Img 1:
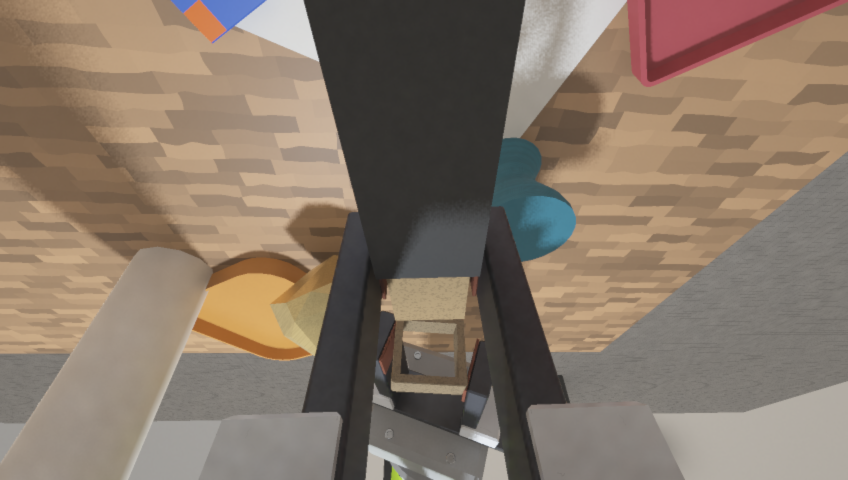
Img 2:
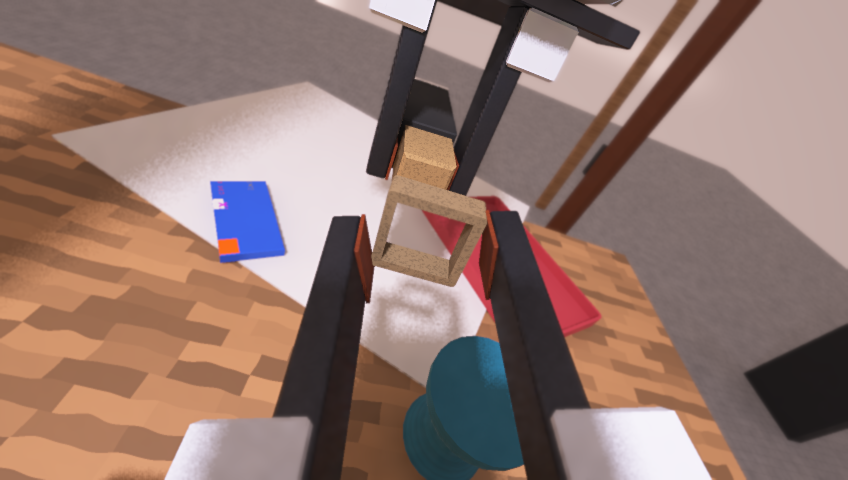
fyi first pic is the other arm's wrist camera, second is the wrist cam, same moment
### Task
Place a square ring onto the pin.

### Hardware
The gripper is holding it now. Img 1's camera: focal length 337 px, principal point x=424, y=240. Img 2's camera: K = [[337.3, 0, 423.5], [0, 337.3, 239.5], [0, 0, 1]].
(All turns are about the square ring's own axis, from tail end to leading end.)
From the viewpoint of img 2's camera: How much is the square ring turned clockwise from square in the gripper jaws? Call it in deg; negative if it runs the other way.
18

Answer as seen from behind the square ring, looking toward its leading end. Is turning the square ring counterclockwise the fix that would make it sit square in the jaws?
yes
